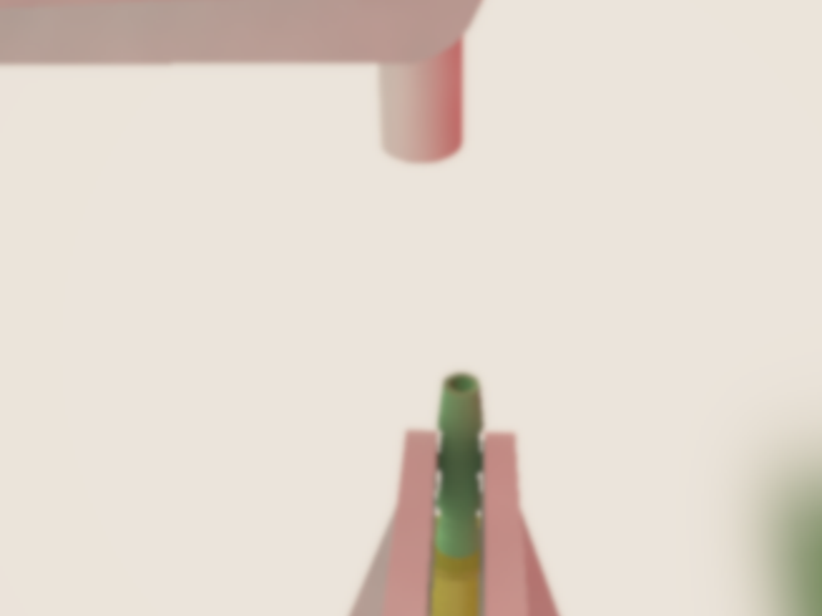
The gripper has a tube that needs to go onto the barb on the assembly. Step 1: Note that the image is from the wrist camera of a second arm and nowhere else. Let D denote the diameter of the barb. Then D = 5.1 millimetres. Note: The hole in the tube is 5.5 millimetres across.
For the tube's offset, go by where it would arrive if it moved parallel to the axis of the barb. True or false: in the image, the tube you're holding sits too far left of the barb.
True

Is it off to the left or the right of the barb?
left

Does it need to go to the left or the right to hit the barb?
right

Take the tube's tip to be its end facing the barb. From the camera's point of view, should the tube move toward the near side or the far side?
Toward the near side.
